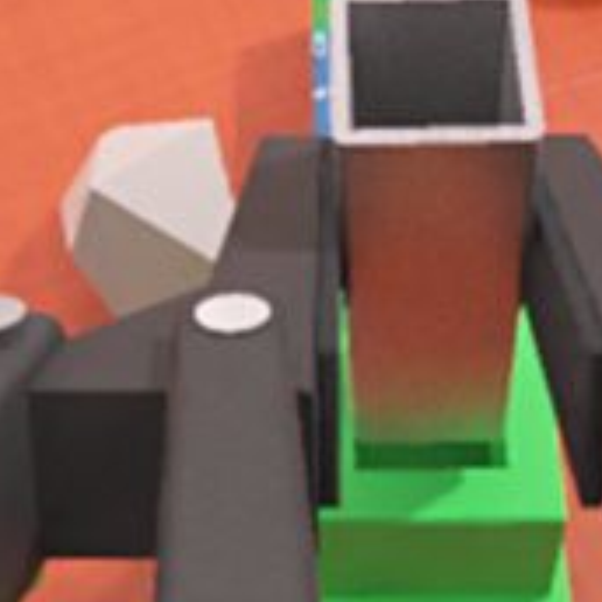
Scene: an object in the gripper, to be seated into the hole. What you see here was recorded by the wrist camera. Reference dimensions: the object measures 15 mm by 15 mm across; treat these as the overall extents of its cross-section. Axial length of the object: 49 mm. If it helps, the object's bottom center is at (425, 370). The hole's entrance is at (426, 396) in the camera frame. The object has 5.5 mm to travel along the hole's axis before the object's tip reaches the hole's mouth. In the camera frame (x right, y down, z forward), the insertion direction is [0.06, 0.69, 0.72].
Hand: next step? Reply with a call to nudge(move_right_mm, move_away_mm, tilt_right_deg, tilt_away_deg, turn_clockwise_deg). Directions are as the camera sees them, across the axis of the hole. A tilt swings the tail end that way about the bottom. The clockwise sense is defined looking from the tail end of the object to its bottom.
nudge(0.2, -0.1, 0, 0, 0)
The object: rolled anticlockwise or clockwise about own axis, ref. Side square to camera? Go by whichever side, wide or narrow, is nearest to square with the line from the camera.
anticlockwise
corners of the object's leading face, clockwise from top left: (350, 305), (493, 302), (507, 440), (352, 442)
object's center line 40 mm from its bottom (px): (430, 130)
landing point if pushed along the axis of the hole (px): (425, 395)
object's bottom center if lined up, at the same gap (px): (427, 371)
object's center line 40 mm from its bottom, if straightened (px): (430, 128)
